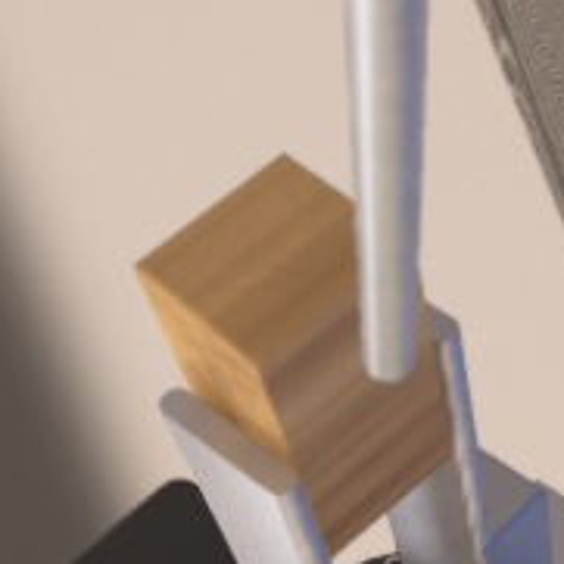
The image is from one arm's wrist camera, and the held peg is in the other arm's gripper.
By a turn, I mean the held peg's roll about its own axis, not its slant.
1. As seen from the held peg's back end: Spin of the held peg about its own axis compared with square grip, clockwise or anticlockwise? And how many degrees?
anticlockwise, 4°

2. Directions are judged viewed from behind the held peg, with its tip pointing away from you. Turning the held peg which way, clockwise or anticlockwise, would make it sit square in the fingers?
clockwise

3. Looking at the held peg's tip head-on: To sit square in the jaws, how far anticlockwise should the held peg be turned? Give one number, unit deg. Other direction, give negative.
4
